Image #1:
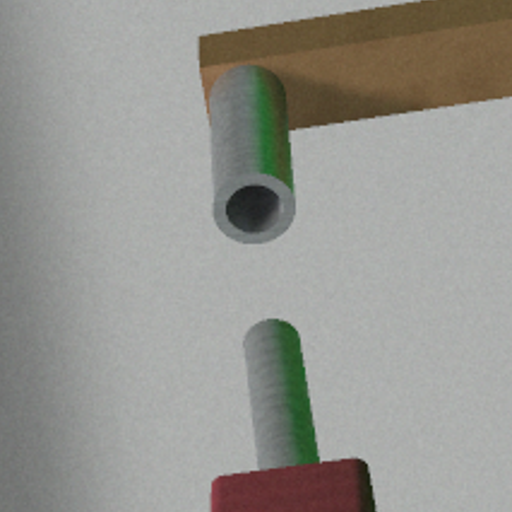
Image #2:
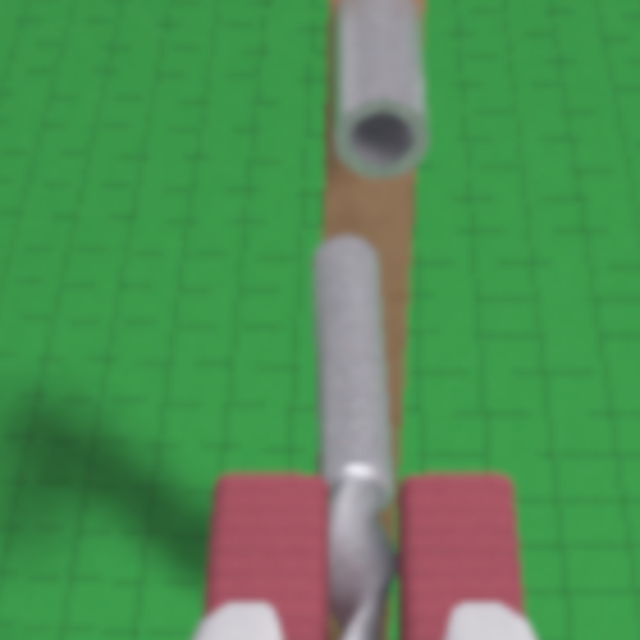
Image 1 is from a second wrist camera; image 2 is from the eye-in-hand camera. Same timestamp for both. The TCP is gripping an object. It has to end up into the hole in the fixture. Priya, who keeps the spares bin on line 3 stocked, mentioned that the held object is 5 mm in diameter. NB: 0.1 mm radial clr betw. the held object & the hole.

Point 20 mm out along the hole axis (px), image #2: (388, 283)
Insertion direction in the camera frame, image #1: [0.00, -0.67, 0.74]
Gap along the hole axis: 16.1 mm
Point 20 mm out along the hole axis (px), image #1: (261, 338)
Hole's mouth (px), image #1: (254, 209)
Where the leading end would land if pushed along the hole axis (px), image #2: (343, 144)
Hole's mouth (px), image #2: (381, 139)
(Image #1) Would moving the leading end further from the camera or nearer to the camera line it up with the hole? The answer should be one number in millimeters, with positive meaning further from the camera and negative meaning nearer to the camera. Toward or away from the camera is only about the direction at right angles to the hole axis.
-3.1
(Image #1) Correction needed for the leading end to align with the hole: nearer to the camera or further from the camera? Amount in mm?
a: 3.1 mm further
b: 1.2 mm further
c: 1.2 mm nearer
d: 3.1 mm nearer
d
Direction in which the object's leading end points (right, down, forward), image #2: [-0.04, -0.51, 0.86]
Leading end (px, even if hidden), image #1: (271, 339)
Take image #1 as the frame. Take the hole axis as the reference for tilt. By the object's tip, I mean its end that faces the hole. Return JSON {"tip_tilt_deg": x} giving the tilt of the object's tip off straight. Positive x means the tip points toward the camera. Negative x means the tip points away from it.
{"tip_tilt_deg": -2}
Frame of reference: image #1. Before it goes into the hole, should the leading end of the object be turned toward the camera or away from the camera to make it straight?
toward
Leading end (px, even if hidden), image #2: (344, 258)
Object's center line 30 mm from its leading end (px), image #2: (359, 544)
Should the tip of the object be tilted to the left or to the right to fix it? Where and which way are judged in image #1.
The tip should be tilted to the right.
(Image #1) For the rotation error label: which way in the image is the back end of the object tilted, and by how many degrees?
Right, 3°
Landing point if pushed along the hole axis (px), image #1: (264, 236)
